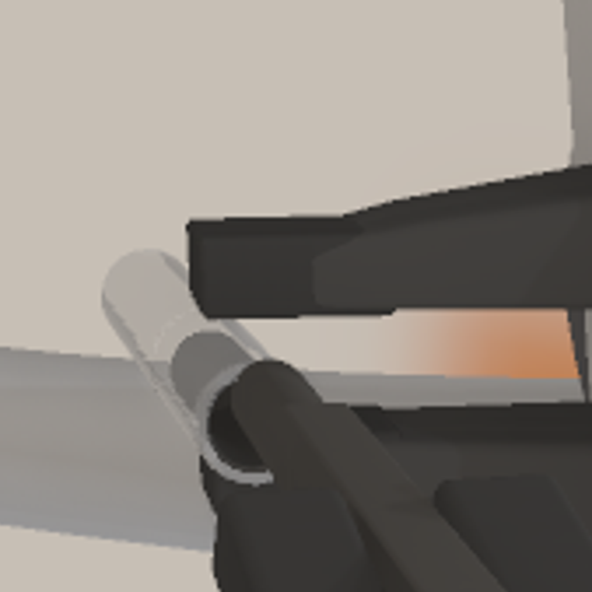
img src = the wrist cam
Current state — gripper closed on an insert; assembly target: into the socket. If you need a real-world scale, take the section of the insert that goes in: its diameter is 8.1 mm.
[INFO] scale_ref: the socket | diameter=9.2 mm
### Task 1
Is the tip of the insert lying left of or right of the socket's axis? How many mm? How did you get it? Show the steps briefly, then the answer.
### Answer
Tip at x=269, y=397, socket at x=253, y=424
Gap along the axis ≈ 6.5 mm
Pushed straight in, it lands at x=248, y=373
Its miss has a component of 5.3 px left
Scale that way ≈ 9.38 px/mm
Offset = 5.3 / 9.38 = 0.6 mm
=> left, 0.6 mm
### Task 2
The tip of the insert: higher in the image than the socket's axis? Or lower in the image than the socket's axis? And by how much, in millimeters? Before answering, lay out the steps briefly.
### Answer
Tip at x=269, y=397, socket at x=253, y=424
Gap along the axis ≈ 6.5 mm
Pushed straight in, it lands at x=248, y=373
Its miss has a component of 51.2 px up in the image
Scale that way ≈ 9.64 px/mm
Offset = 51.2 / 9.64 = 5.3 mm
=> higher, 5.3 mm
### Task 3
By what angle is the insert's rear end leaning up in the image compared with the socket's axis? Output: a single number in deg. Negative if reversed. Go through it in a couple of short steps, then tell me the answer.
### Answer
Tip at x=269, y=397
30 mm back along its center line: x=378, y=548
If it were straight, that would be at x=402, y=546
The difference has a component of 1.8 px down in the image
At about 12.79 px/mm, that's 1.8 / 12.79 = 0.1 mm
Its rear end leans asin(0.1 / 30) = 0° that way
=> 0
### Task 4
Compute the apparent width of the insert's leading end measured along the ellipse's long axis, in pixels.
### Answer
78 px
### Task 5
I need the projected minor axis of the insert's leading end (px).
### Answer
75 px
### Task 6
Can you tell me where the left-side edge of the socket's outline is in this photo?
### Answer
x=210, y=425
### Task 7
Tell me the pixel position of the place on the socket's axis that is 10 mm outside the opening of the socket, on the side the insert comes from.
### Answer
x=288, y=466
